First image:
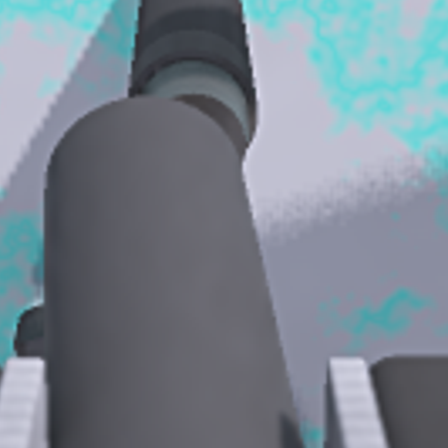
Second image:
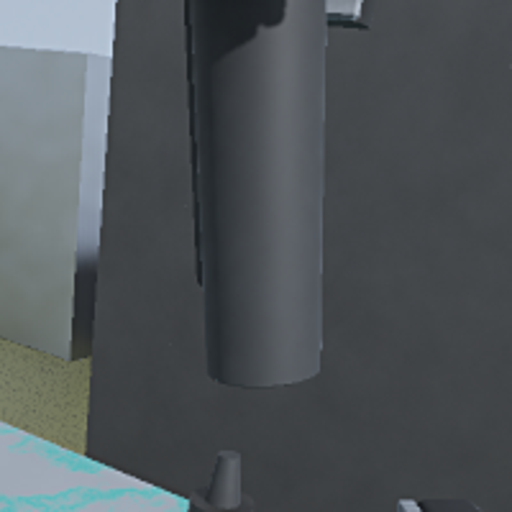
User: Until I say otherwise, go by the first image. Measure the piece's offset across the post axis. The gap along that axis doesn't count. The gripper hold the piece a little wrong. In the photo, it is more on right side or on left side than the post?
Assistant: Left side
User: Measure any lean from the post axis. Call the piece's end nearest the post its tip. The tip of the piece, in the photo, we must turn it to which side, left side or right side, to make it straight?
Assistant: right
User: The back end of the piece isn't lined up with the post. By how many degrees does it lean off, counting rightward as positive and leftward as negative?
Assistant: +4°
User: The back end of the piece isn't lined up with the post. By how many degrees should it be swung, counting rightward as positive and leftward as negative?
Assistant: -4°
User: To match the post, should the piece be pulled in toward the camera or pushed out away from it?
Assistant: Pushed out
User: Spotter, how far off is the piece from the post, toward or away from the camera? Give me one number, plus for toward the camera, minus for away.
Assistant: +2 mm
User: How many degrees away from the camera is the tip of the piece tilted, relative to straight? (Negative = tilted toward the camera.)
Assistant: -9°
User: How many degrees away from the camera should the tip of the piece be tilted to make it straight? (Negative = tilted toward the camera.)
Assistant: 9°
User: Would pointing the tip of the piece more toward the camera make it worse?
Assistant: Yes
